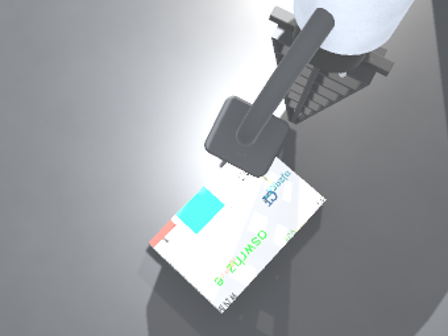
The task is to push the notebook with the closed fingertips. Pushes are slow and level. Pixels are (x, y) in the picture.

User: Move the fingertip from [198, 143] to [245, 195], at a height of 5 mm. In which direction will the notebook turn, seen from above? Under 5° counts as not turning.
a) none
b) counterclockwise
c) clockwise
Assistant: c
